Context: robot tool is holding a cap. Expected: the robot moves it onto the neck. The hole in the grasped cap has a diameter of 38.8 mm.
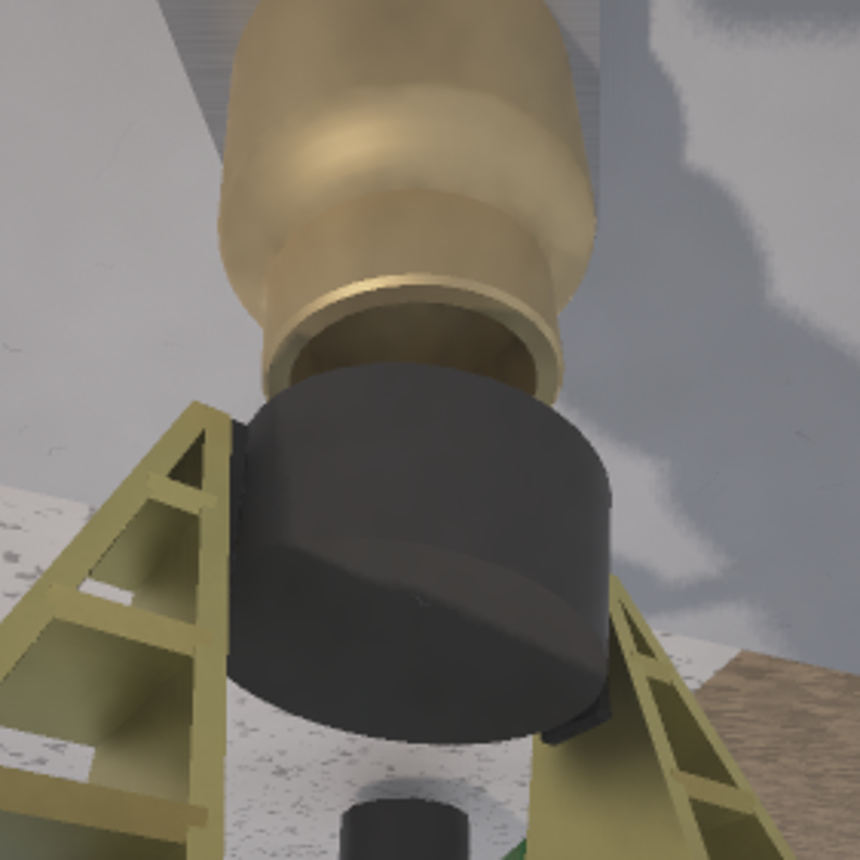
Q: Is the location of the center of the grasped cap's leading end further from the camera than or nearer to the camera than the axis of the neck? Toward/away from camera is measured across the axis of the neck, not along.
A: Nearer

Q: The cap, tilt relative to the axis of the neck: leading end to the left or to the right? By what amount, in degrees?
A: 9° right

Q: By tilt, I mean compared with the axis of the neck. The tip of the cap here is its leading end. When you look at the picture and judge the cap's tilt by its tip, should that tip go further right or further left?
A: The tip should go further left.

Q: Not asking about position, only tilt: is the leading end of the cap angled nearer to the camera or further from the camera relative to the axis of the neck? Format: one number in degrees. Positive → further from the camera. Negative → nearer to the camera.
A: 5
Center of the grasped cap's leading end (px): (421,496)
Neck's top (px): (413,391)
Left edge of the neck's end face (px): (269,397)
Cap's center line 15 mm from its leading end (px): (403,610)
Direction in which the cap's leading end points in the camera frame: [0.13, -0.82, 0.55]
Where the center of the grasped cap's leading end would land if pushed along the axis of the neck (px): (416,382)
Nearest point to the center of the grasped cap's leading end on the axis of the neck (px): (418,504)
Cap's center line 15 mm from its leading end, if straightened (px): (426,616)
